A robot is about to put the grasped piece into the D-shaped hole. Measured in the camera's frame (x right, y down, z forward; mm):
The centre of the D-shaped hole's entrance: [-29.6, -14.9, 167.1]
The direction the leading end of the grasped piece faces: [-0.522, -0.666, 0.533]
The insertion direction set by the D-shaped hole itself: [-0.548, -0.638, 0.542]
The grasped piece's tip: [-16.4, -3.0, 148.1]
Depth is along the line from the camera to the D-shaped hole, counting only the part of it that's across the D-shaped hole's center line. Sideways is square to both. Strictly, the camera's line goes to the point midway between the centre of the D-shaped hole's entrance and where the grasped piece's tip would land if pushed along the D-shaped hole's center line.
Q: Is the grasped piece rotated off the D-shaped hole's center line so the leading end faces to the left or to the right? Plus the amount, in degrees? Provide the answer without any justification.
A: 2 degrees right
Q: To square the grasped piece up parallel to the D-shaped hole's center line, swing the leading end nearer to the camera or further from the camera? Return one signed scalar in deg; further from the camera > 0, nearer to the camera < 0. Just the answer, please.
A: 1
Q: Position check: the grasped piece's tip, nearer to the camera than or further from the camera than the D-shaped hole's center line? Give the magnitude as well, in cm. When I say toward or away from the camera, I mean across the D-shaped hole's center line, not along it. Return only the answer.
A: 0.66 cm nearer
